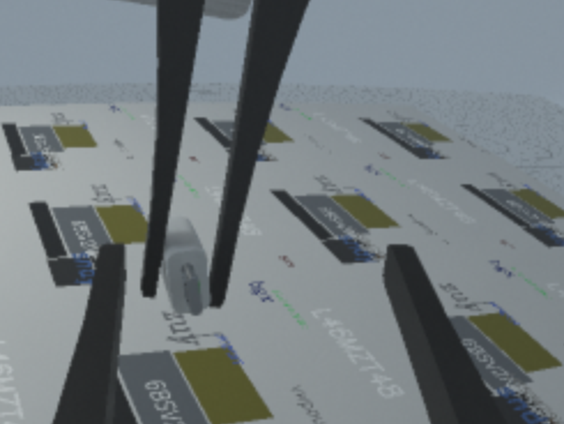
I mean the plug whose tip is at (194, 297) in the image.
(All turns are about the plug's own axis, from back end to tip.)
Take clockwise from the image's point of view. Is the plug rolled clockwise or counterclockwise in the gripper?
Counterclockwise

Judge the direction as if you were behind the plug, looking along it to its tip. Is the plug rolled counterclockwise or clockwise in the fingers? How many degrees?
Clockwise, 18.2°

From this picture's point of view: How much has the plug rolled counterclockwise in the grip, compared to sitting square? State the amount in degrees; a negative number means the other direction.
18.2
